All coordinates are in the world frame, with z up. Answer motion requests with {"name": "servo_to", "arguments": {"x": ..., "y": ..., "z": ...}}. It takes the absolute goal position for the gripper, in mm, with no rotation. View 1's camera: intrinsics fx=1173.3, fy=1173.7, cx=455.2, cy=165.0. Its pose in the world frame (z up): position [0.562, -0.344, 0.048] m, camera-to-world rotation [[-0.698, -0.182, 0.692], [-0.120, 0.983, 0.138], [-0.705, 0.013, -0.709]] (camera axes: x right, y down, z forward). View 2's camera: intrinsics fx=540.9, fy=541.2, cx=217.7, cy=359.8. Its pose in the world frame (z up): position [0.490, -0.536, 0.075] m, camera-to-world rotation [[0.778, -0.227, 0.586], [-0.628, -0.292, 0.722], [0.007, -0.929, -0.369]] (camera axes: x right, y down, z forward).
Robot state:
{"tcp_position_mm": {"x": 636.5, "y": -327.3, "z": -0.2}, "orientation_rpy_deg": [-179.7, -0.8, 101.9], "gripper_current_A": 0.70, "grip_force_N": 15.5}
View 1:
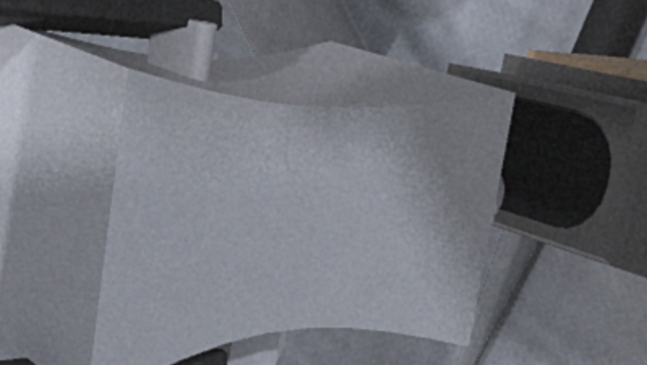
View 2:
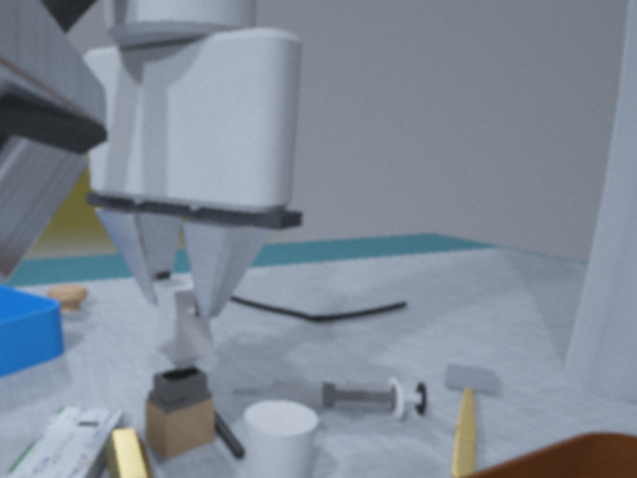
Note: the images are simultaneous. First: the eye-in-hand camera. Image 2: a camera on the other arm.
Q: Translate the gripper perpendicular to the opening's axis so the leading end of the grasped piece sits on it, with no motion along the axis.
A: {"name": "servo_to", "arguments": {"x": 631.7, "y": -330.8, "z": -0.5}}
